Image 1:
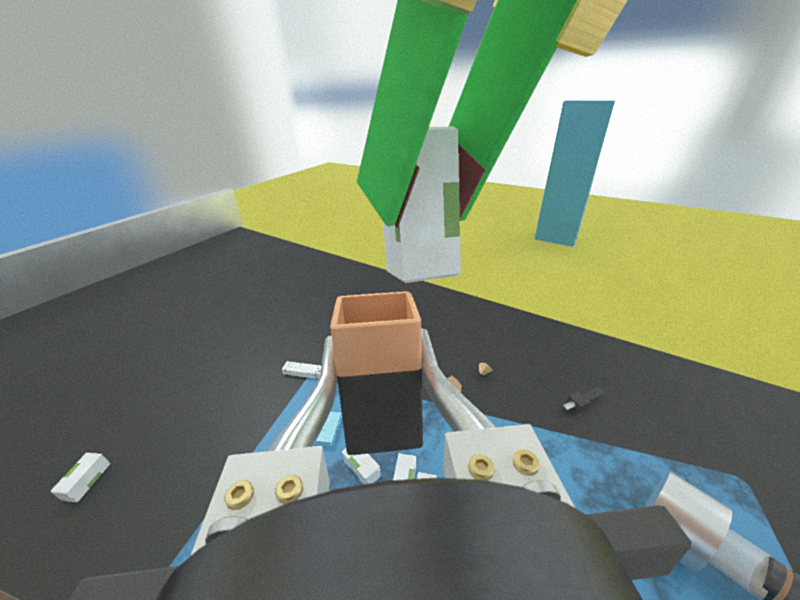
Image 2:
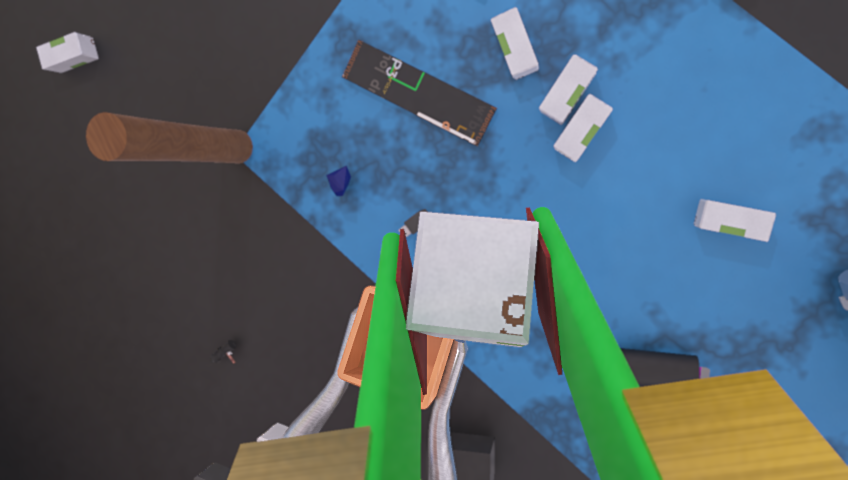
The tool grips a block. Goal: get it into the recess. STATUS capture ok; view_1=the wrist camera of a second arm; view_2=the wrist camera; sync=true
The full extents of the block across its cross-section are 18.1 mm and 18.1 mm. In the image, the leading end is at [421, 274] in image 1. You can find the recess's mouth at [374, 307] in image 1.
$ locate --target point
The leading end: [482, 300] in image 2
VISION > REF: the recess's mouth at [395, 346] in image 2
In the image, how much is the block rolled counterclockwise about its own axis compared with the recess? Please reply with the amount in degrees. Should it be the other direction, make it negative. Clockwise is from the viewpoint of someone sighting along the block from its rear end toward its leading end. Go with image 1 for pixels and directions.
12
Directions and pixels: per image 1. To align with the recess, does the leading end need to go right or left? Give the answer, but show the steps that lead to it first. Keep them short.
Leading end at [421, 274], recess at [374, 307]
Gap along the axis ≈ 3.4 mm
Pushed straight in, it lands at [422, 284]
Its miss has a component of 47.8 px right
Scale that way ≈ 3.35 px/mm
Offset = 47.8 / 3.35 = 14.3 mm
Answer: Left
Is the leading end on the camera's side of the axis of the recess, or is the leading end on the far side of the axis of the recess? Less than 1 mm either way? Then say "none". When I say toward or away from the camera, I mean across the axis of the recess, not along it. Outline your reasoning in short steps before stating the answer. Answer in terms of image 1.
Image 1: leading end at [421, 274], recess at [374, 307]
Image 2: leading end at [482, 300], recess at [395, 346]
Let g be the gap along the axis, d the offset away from image 1's camera, and s the offset to the right in image 1
s ≈ 14.3 mm
In image 1 it looks 9.2 mm out along the axis: 0.93 g + 0.37 d - 0.03 s = 9.2
In image 2 it looks -21.3 mm out along the axis: 0.21 g - 0.7 d - 0.68 s = -21.3
Solving: g = 3.4 mm, d = 17.5 mm
Answer: Far side
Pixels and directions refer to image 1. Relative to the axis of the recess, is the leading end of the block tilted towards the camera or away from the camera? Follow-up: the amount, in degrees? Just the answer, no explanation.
Towards, 5 degrees
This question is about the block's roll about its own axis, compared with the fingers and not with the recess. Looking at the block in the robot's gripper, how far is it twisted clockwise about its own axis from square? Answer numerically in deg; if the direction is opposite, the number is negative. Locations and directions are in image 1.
15
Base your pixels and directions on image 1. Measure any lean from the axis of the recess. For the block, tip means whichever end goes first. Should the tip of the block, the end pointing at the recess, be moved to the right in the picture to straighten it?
No
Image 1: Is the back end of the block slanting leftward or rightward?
It slants leftward.
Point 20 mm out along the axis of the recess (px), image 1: [369, 233]
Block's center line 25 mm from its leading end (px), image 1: [417, 192]
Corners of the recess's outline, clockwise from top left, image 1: [341, 297], [405, 292], [414, 318], [336, 324]
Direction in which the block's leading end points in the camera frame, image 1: [0.07, 0.96, 0.27]
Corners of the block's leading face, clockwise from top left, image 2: [449, 259], [523, 267], [516, 342], [441, 333]
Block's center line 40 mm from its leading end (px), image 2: [472, 275]
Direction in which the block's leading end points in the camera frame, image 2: [0.14, 0.20, 0.97]
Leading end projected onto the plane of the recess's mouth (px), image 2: [483, 300]
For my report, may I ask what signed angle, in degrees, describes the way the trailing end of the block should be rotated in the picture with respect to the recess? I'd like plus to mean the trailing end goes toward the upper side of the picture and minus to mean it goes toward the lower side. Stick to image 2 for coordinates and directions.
-6°
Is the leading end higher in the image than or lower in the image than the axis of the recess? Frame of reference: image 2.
Higher
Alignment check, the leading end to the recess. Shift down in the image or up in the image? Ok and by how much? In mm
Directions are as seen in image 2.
Down, 10.5 mm
